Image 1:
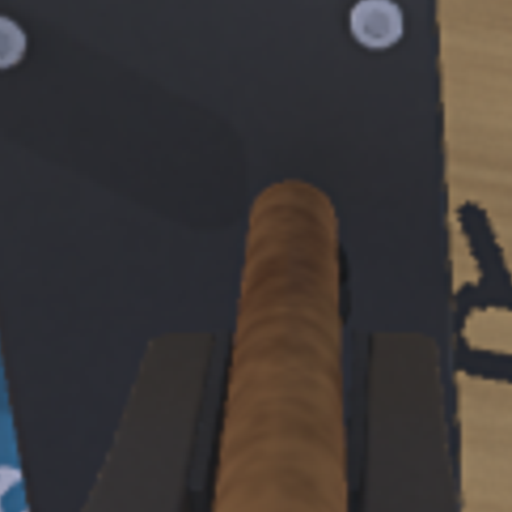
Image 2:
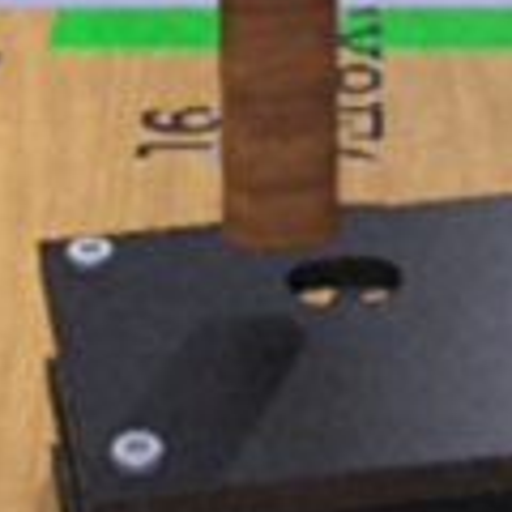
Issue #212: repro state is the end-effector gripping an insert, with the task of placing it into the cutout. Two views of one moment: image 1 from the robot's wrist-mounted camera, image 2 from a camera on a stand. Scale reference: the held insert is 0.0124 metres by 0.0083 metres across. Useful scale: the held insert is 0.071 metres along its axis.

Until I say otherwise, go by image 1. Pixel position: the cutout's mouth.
(307, 285)
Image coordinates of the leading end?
(293, 240)
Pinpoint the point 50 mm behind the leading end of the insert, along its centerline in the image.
(284, 467)
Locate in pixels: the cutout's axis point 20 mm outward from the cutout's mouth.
(290, 359)
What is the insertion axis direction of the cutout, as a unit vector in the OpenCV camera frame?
[0.00, -0.39, 0.92]
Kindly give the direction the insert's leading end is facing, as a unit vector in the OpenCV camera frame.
[-0.08, -0.38, 0.92]
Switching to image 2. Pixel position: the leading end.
(280, 233)
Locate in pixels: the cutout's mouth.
(344, 278)
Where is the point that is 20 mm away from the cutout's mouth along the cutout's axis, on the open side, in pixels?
(348, 117)
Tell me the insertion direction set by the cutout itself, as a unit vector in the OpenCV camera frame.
[0.08, 0.84, 0.53]
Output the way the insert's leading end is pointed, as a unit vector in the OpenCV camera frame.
[0.09, 0.88, 0.47]
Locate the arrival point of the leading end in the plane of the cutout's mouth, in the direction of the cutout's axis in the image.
(280, 286)
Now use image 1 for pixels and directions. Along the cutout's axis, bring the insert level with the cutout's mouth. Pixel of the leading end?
(299, 219)
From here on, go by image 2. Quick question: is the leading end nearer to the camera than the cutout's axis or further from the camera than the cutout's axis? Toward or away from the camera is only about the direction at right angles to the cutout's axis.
Nearer
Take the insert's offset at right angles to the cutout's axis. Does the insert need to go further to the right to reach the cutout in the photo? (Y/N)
Y
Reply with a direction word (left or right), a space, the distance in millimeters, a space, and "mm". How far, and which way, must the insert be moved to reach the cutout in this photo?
right 6.8 mm
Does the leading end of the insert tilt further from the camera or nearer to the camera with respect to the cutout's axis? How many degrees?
Nearer, 4 degrees
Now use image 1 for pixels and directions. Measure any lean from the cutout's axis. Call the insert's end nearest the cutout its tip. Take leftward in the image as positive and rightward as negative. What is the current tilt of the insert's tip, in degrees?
4°
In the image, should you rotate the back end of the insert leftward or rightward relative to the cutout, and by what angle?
Leftward, 4°
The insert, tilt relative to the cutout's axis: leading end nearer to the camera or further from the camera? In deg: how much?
Further, 1 degree
